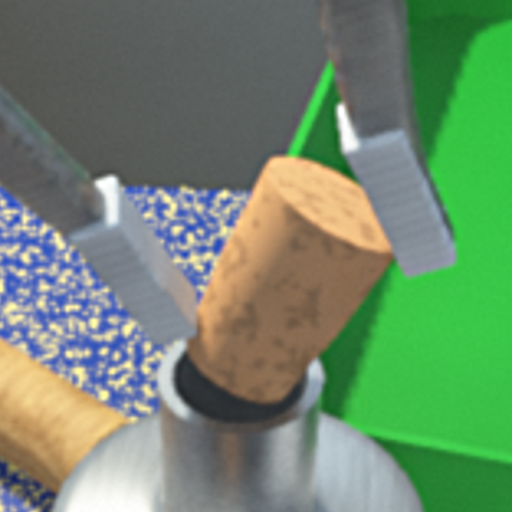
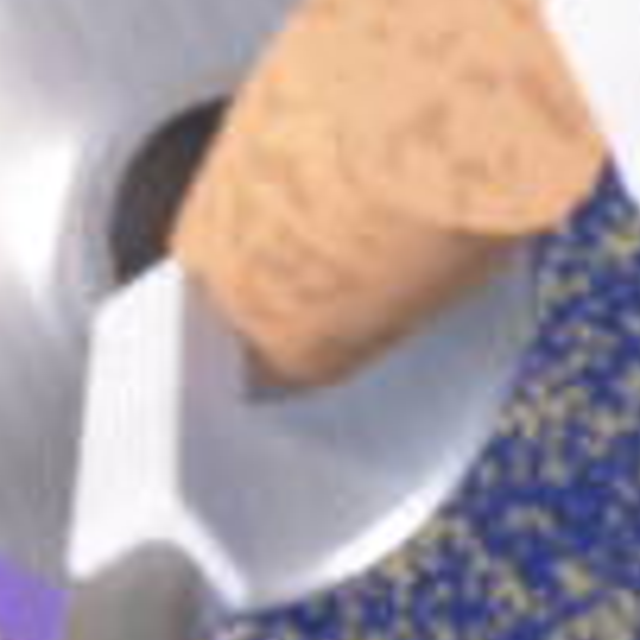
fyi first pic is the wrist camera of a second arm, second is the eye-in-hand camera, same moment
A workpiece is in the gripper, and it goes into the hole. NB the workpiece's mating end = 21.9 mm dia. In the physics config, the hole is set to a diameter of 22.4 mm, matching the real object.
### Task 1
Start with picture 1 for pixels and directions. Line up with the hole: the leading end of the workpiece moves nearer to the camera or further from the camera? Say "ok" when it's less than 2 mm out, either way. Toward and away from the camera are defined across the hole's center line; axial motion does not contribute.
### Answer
Further

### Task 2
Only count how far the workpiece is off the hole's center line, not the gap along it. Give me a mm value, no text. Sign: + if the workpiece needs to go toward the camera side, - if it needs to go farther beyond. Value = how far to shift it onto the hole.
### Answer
-4.0

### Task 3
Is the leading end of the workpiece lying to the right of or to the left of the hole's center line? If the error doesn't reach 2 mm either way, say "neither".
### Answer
neither

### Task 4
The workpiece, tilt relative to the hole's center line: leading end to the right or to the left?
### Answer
Left

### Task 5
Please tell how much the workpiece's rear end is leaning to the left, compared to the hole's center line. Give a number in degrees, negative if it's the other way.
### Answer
-27.5

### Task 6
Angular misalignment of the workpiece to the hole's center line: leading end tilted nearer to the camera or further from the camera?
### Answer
Nearer
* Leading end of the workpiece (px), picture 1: (236, 364)
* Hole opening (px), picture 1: (239, 376)
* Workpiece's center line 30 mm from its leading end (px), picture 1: (333, 207)
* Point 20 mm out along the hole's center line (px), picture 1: (242, 279)
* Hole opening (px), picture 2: (245, 233)
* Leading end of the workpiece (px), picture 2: (279, 278)
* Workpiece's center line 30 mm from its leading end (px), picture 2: (449, 81)
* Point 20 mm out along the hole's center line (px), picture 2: (283, 224)
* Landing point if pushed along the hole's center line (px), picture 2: (268, 279)
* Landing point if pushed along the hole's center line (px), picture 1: (235, 392)
